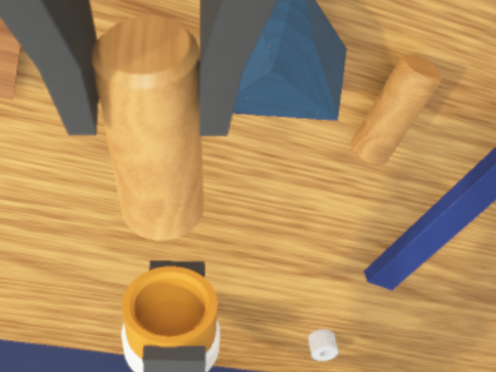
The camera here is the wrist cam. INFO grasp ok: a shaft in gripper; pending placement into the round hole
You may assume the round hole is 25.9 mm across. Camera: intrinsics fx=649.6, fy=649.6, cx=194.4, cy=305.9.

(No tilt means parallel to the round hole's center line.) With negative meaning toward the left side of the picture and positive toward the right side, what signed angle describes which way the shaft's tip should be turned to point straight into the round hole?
-2°
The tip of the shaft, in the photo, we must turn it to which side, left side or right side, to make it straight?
left
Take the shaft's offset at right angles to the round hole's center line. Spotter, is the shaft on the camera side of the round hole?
Yes
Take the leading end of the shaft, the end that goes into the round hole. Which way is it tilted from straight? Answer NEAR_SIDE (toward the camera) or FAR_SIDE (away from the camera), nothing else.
FAR_SIDE
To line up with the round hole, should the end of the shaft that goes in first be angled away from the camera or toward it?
toward
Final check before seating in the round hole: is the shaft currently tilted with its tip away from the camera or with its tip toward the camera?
It is tilted with its tip 5° away from the camera.
